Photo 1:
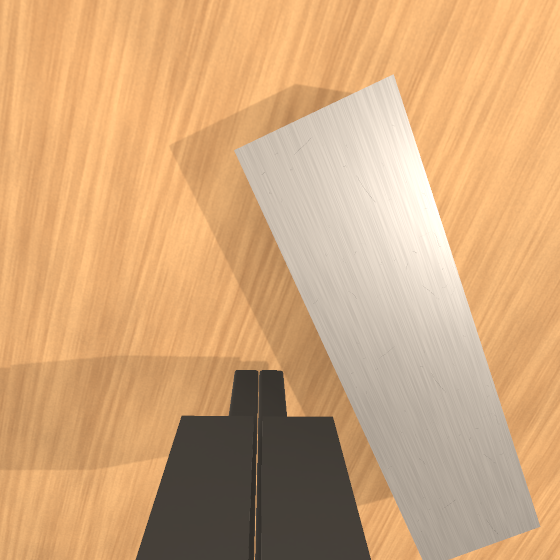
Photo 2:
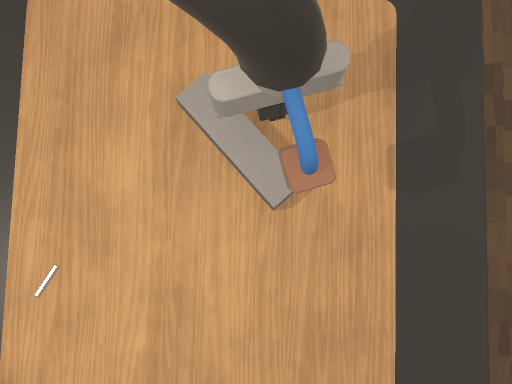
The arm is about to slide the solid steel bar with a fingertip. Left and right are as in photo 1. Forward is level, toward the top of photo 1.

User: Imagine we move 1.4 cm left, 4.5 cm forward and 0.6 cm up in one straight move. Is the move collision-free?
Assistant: Yes

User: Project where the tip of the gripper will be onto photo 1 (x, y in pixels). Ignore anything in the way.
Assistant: (206, 270)

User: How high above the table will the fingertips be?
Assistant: 1.3 cm

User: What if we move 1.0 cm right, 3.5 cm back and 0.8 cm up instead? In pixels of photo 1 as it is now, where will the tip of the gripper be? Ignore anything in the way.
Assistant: (289, 496)

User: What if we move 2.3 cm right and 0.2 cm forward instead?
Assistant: (326, 387)

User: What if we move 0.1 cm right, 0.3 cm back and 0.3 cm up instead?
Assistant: (262, 408)
